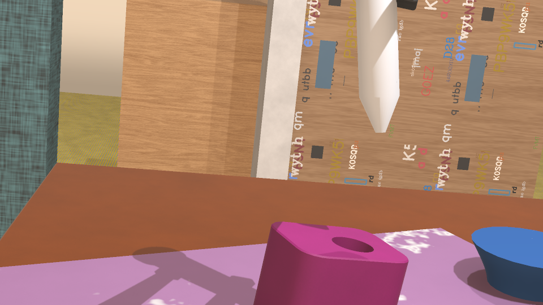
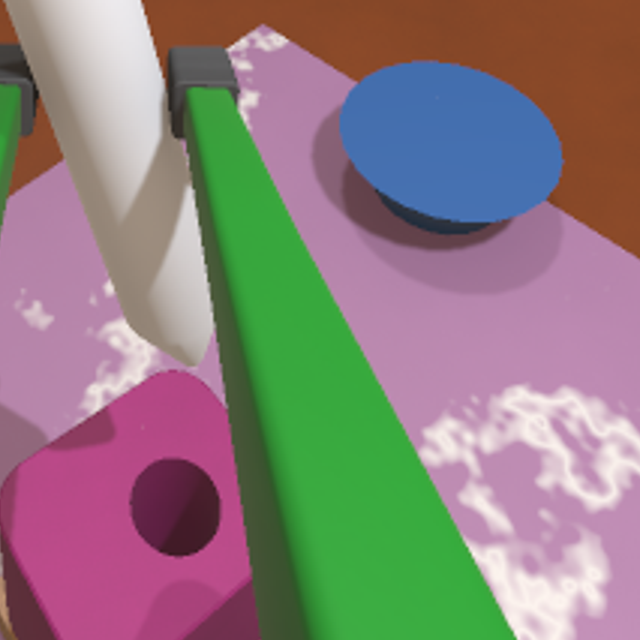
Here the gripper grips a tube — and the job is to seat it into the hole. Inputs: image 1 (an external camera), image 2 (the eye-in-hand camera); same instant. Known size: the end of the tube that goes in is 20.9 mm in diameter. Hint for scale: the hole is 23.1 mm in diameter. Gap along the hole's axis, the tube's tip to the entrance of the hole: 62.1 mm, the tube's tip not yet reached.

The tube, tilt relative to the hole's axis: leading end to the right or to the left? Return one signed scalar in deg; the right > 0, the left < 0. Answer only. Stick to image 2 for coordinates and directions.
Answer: 16
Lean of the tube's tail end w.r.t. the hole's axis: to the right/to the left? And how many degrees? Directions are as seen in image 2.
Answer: 16 degrees left
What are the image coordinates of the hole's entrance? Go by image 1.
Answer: (352, 244)
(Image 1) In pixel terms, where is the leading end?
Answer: (380, 132)
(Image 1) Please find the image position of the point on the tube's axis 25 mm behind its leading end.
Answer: (378, 84)
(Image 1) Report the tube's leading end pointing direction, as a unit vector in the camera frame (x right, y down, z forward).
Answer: [0.04, 1.00, 0.08]
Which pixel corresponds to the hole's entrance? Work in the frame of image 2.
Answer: (175, 505)
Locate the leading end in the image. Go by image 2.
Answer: (192, 355)
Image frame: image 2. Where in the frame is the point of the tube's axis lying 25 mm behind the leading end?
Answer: (166, 278)
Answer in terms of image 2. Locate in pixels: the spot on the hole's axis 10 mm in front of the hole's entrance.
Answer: (177, 484)
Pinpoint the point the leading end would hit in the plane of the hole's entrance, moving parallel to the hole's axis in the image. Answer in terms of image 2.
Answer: (175, 501)
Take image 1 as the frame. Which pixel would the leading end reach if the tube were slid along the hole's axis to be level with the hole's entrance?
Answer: (352, 244)
